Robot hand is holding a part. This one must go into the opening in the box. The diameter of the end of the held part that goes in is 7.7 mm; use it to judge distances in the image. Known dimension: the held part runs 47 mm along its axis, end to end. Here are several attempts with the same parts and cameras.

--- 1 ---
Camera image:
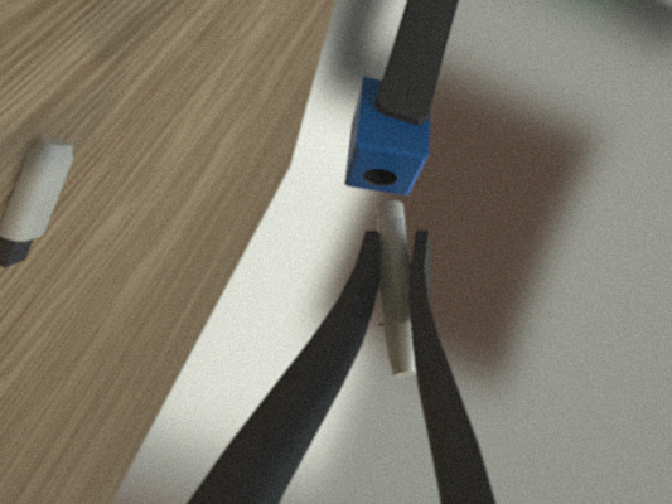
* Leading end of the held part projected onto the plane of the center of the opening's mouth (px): (389, 204)

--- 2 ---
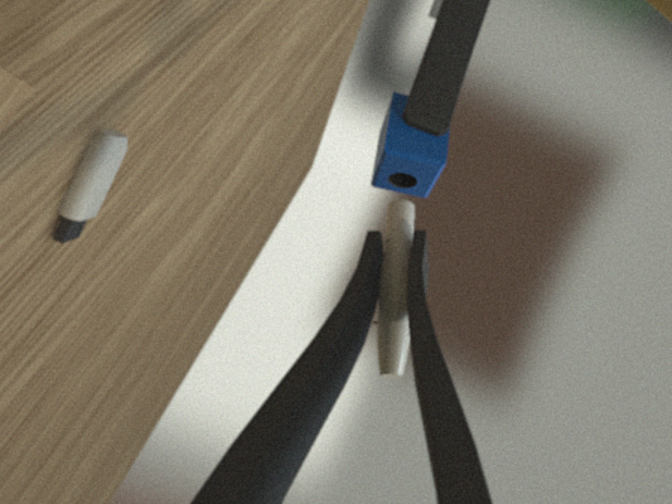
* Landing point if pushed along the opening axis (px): (404, 178)

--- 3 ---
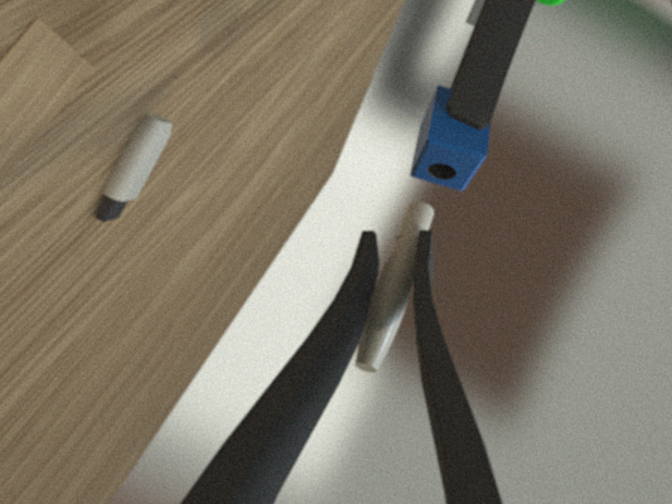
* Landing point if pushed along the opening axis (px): (429, 167)

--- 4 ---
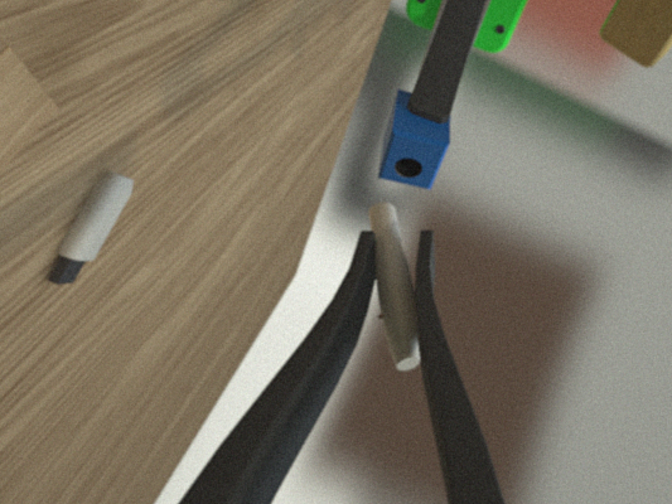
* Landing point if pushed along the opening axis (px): (388, 164)

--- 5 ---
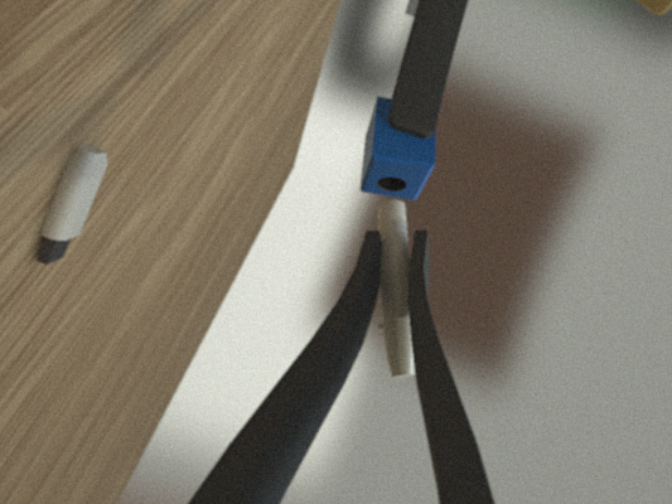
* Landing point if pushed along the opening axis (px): (393, 179)
